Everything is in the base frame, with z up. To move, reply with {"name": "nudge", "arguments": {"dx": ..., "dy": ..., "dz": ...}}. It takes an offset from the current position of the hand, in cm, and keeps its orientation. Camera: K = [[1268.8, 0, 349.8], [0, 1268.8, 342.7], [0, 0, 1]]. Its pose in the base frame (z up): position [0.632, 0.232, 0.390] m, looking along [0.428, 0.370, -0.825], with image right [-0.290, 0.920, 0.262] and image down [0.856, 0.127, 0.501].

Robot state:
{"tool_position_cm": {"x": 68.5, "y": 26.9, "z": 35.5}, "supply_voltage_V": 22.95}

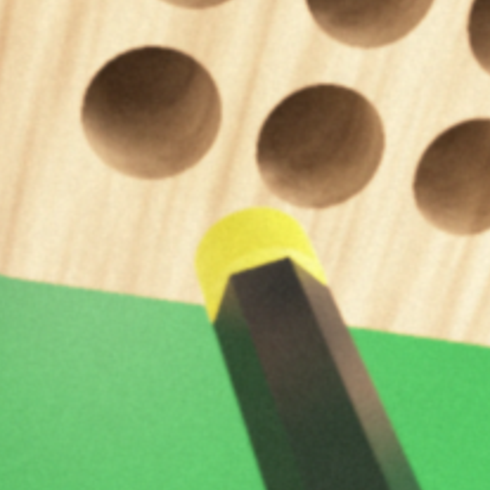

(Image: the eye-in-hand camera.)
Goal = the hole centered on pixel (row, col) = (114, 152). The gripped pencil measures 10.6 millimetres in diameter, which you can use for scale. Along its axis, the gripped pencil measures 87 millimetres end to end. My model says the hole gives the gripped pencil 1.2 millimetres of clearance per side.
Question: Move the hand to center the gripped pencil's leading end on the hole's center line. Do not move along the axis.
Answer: {"name": "nudge", "arguments": {"dx": -0.8, "dy": -1.0, "dz": 0.0}}
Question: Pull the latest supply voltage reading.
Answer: 22.95 V
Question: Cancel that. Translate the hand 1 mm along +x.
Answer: {"name": "nudge", "arguments": {"dx": 0.1, "dy": 0.0, "dz": 0.0}}
